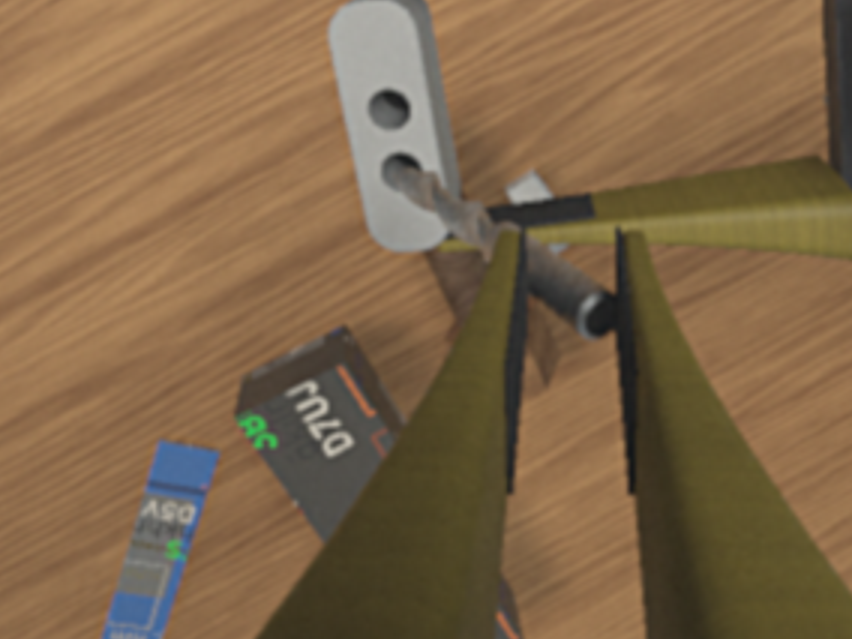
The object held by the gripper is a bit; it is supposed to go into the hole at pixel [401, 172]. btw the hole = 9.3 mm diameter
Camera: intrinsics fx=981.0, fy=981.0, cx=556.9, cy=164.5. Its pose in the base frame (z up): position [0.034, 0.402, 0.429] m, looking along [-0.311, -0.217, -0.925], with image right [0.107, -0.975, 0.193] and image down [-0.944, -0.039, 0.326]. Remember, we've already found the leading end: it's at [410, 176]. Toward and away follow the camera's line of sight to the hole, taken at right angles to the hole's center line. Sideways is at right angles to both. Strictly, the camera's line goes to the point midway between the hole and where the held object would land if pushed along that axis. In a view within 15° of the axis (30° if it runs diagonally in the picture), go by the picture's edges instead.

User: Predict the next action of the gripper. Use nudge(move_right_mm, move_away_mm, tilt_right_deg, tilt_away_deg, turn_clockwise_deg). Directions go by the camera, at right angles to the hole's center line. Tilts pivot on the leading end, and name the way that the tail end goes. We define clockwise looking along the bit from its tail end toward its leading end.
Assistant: nudge(-2.0, 12.3, -28, 16, 0)
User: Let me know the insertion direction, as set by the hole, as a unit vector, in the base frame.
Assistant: [0.02, -0.21, -0.98]
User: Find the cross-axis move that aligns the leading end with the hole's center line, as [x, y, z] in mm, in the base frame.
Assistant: [-10.9, 6.0, -1.5]
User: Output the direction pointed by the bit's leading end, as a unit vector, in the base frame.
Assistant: [-0.05, 0.33, -0.94]
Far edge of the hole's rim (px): [393, 190]
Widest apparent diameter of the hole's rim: 43 px
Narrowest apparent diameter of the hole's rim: 40 px
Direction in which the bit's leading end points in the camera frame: [-0.51, -0.28, 0.81]
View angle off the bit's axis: 29 degrees
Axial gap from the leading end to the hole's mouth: 30.7 mm
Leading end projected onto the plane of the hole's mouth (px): [433, 127]
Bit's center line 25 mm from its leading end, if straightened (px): [386, 230]
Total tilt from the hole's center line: 32 degrees
